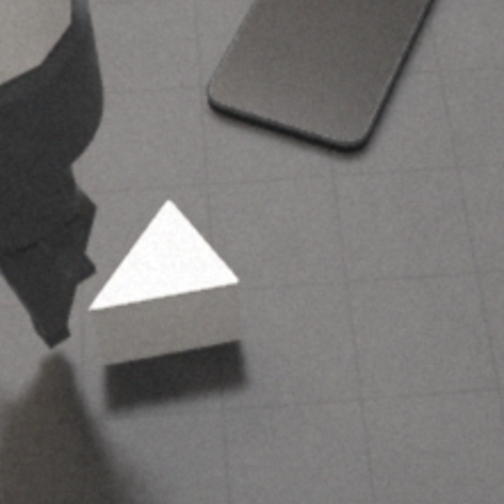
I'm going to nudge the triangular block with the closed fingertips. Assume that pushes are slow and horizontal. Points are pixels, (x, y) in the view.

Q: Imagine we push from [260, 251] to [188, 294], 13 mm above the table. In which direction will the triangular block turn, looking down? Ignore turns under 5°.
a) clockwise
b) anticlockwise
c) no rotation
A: c
